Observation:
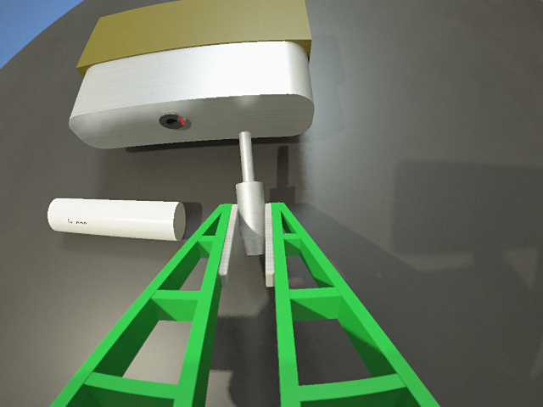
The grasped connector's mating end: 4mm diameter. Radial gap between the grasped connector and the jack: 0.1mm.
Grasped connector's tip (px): [244, 132]
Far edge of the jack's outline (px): [172, 125]
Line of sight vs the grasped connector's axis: 72 deg
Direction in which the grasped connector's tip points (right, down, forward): [-0.10, -0.99, 0.07]
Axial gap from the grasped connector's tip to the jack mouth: 4.6 mm
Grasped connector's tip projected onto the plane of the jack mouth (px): [244, 121]
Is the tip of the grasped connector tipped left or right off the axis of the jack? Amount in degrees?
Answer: 7 deg left
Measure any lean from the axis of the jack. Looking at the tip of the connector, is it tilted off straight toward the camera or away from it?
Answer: Toward
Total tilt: 15 deg
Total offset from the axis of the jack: 25.9 mm
